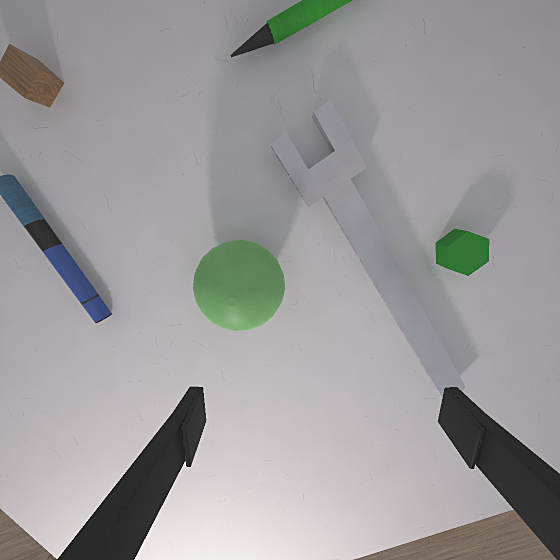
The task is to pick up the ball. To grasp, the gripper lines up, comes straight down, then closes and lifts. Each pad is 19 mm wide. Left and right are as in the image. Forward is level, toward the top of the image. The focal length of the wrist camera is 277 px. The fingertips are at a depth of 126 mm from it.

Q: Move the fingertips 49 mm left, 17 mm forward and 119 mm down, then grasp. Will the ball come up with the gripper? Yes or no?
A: Yes
